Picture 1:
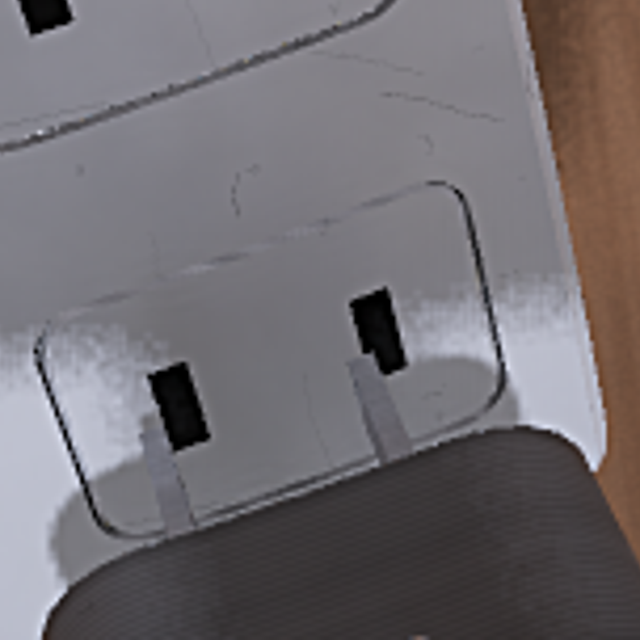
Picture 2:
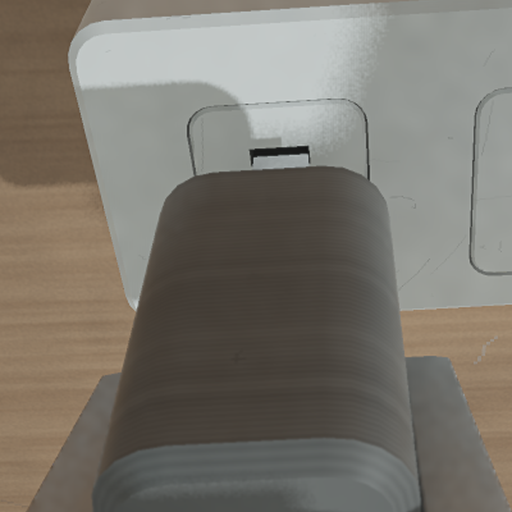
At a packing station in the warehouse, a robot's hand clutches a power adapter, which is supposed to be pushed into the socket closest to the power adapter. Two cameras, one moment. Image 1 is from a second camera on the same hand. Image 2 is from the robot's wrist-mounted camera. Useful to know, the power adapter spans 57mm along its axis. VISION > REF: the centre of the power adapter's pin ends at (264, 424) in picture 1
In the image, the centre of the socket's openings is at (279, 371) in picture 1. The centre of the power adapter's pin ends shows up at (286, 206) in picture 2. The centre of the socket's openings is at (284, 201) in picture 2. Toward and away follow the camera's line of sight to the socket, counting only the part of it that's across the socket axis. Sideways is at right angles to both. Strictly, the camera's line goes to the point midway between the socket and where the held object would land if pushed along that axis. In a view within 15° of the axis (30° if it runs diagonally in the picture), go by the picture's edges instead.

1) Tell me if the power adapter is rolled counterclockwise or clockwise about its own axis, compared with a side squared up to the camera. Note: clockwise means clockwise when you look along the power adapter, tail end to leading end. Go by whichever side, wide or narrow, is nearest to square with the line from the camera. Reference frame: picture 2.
Counterclockwise
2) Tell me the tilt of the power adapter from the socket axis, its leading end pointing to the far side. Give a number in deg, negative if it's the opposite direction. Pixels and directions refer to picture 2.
1
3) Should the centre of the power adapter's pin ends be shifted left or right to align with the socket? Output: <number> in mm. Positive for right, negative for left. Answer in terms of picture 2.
-0.2
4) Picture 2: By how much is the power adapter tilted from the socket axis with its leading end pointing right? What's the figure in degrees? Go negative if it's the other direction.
0
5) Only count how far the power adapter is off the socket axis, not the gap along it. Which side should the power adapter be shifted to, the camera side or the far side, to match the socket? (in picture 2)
The far side, 2.0 mm.
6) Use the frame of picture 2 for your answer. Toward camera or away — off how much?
2.0 mm toward the camera.
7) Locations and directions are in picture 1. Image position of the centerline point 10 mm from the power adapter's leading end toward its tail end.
(304, 537)
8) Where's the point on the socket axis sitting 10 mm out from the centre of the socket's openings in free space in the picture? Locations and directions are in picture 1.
(321, 477)
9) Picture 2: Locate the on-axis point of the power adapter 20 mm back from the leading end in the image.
(281, 306)
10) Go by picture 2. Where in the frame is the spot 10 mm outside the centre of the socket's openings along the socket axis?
(282, 246)
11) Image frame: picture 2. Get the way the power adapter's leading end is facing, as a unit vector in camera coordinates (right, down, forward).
[-0.01, -0.63, 0.77]
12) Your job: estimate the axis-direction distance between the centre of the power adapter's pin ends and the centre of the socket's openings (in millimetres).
4.5
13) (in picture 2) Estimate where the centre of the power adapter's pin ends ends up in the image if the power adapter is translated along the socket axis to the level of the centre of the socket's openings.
(287, 187)
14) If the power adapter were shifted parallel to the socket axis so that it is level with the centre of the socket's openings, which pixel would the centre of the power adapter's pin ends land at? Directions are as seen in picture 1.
(247, 377)
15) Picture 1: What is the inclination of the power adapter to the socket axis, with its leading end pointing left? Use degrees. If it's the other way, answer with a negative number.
-1
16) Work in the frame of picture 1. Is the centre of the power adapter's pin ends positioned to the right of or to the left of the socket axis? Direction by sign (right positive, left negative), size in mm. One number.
-1.9
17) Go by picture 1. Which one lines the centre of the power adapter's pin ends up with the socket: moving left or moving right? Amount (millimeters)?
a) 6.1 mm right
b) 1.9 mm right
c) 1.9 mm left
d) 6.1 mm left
b
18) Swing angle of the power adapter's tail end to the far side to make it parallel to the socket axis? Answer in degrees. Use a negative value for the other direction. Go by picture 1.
0
